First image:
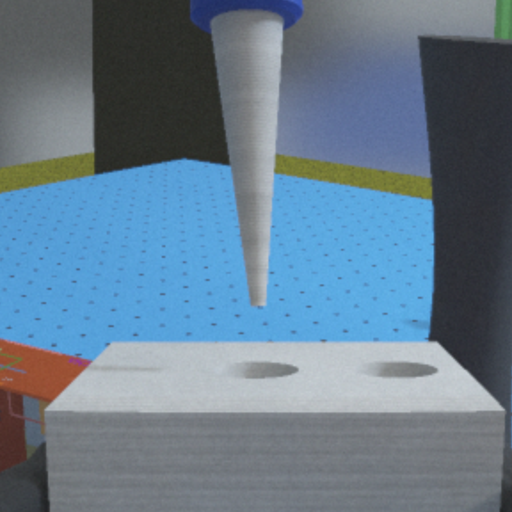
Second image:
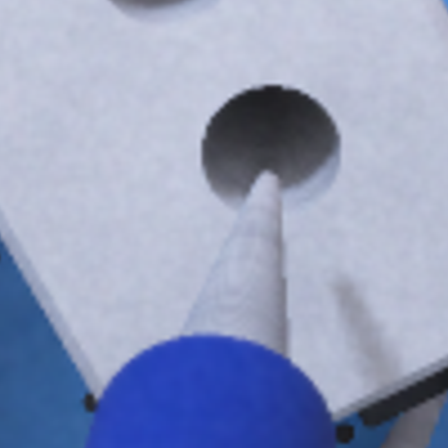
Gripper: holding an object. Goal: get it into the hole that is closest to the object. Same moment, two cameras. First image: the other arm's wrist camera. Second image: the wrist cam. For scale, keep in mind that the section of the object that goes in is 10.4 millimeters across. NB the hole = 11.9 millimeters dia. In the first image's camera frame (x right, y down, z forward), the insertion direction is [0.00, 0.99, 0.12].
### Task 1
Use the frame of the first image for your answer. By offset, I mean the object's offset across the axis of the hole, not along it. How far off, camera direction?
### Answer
0.6 mm too far from the camera.

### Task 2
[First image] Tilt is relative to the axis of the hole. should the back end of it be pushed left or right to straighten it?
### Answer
right

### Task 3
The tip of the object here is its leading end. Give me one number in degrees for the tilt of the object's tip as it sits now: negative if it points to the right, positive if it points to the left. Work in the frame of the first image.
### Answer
-2.2°

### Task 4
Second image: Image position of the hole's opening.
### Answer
(271, 153)

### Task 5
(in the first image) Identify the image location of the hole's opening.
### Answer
(255, 369)

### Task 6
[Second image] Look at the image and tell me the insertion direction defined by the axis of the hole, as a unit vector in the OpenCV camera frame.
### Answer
[0.02, -0.26, 0.96]

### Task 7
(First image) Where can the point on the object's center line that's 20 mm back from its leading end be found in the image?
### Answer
(252, 161)

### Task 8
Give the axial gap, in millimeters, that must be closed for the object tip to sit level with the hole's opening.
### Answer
8.7 mm

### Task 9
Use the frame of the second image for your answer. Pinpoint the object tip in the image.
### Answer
(267, 184)

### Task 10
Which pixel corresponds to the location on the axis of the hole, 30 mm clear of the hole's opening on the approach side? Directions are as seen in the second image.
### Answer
(289, 274)

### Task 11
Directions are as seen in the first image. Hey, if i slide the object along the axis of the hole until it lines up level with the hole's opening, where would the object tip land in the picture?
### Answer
(258, 368)

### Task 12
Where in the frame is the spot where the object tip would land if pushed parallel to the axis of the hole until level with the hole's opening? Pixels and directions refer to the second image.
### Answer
(263, 153)

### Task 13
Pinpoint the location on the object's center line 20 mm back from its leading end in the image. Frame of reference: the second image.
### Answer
(244, 296)

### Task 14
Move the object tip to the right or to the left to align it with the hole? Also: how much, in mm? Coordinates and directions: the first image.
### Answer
0.3 mm left

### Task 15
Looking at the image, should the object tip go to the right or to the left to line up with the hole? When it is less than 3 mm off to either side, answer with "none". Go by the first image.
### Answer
none

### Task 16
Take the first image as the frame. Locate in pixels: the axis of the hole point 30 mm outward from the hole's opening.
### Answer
(255, 148)

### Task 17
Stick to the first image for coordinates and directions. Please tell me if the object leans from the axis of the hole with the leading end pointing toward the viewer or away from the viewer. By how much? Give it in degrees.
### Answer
9.4° toward

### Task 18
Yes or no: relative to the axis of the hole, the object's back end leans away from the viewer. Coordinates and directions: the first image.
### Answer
Yes

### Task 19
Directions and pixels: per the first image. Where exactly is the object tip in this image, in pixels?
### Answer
(258, 305)
